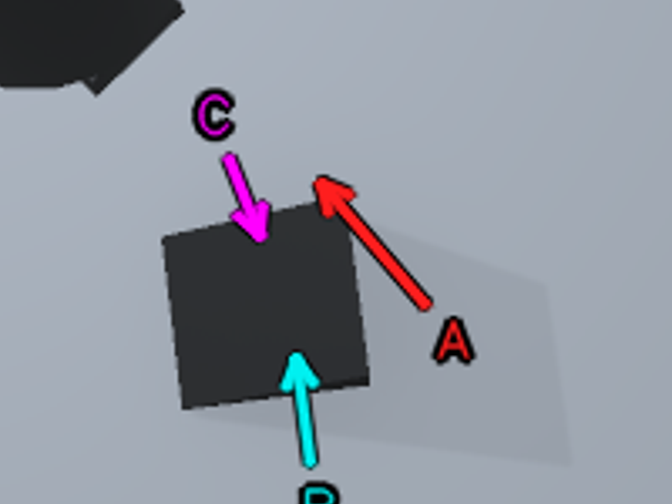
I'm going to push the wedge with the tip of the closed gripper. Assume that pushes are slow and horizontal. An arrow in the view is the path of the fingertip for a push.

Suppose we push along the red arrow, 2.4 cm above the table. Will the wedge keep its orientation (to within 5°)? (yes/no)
no
